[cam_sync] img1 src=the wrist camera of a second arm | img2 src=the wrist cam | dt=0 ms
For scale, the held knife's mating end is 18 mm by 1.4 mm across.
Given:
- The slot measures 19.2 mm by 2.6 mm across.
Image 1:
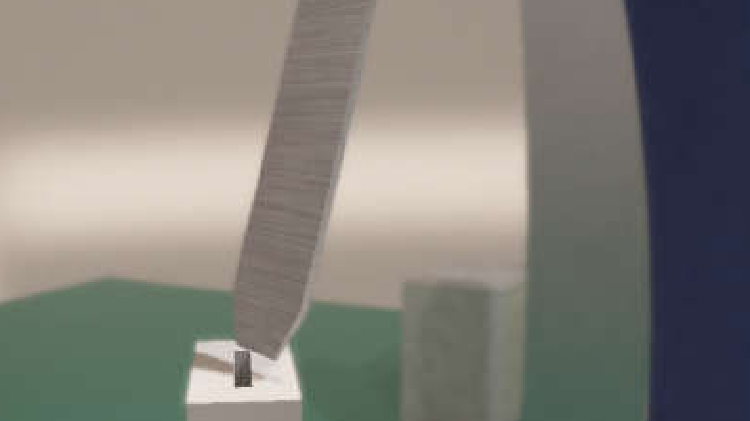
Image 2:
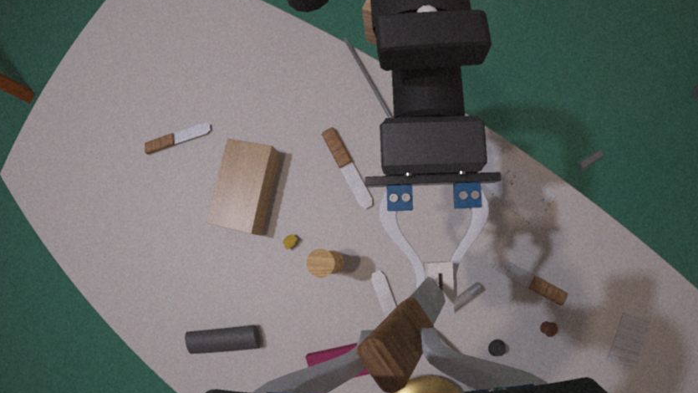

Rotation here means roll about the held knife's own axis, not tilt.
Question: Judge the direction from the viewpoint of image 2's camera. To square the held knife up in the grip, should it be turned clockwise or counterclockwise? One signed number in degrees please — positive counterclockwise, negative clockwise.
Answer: -33

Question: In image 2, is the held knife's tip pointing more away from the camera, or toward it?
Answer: away

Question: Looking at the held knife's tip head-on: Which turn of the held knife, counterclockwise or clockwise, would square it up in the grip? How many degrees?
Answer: 33° counterclockwise

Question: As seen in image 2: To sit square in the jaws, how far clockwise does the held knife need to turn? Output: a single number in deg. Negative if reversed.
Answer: 33
